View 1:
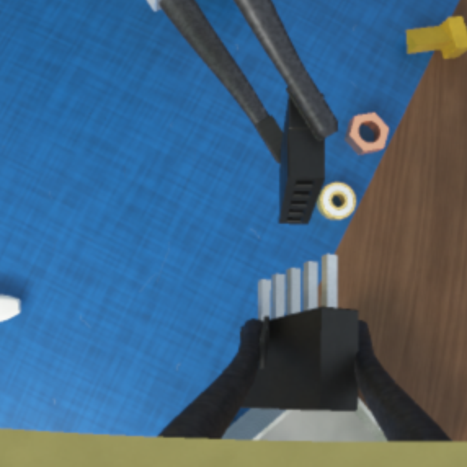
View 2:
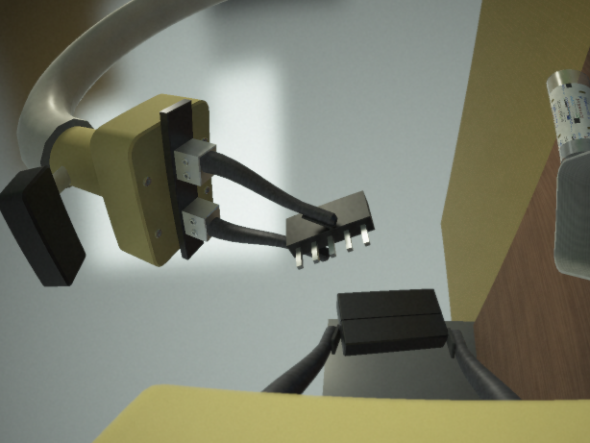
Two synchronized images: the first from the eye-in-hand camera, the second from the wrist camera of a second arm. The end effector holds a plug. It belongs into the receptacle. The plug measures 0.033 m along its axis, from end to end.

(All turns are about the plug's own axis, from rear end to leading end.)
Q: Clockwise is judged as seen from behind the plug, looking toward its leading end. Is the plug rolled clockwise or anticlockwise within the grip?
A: clockwise
